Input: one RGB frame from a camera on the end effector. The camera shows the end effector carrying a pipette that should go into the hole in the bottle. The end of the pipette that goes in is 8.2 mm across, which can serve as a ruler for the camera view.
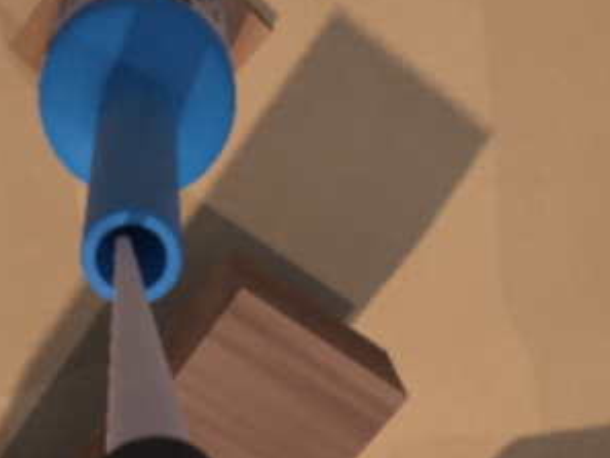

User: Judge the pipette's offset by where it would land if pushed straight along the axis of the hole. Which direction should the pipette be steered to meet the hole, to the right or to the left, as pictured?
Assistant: It should be steered to the right.

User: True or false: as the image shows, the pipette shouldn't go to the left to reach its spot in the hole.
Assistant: True

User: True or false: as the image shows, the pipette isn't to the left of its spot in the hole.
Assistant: False

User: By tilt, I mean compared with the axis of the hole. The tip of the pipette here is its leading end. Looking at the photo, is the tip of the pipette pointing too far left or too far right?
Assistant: It's pointing too far left.

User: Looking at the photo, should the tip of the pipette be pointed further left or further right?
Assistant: It should be pointed further right.

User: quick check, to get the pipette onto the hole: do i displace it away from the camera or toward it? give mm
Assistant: away from the camera, 2 mm
